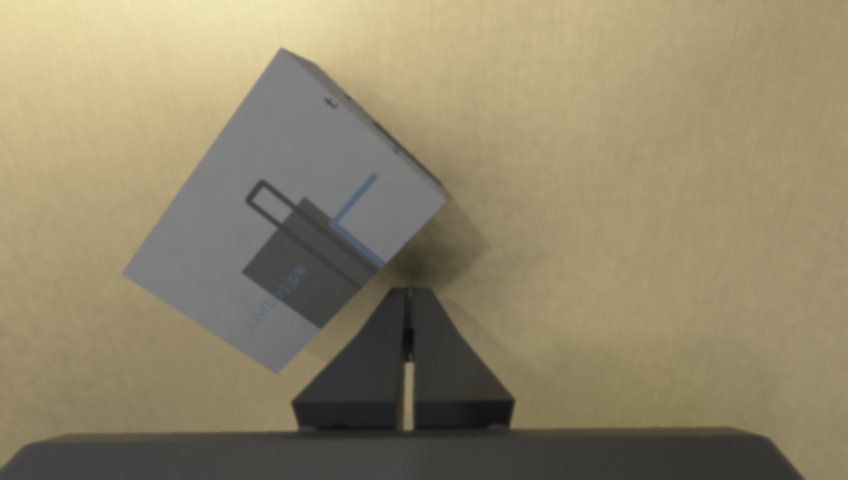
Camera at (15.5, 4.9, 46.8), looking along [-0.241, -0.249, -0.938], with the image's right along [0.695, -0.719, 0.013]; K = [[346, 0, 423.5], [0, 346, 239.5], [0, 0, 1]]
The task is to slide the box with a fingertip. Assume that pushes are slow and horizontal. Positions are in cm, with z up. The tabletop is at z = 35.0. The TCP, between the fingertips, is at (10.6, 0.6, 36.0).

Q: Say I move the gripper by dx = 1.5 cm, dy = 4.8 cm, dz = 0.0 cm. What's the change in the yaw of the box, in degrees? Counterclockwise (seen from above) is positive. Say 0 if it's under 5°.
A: 39

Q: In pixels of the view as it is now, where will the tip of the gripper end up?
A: (332, 179)

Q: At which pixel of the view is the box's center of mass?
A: (295, 223)
